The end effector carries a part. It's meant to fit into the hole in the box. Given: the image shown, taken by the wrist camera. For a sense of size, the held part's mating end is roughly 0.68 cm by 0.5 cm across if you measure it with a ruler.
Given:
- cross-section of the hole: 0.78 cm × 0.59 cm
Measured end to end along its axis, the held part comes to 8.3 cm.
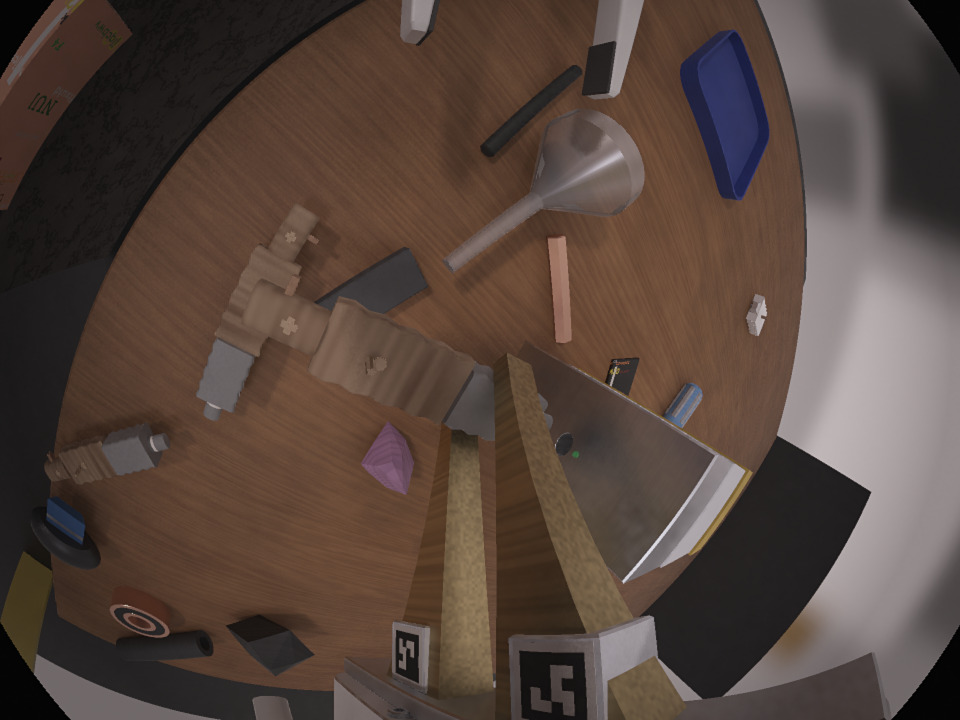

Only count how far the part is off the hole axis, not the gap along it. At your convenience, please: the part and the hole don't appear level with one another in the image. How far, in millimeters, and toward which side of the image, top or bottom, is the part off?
Toward the top, 3.8 mm
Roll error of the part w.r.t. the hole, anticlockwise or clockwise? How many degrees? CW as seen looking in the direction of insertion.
Clockwise, 4 degrees
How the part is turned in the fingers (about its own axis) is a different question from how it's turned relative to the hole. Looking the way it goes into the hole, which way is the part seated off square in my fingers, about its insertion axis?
Counterclockwise
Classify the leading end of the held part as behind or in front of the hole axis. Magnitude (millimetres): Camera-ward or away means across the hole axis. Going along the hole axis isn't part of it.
Behind, 0.7 mm
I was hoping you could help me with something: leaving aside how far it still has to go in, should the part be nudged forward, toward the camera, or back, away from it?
forward
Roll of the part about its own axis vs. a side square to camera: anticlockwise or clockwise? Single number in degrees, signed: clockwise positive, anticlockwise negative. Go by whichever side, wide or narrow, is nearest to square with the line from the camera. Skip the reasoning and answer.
19
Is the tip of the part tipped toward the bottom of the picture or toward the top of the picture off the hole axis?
Down
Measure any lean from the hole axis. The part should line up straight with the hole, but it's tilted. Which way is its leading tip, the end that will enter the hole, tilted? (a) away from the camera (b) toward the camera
b
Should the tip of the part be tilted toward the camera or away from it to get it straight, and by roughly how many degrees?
Away from the camera, 8°
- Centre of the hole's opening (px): (563,444)
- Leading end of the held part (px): (545,425)
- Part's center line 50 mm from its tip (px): (388,362)
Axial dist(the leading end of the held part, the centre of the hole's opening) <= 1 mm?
No
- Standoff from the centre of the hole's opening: 10.7 mm
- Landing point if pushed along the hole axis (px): (565,432)
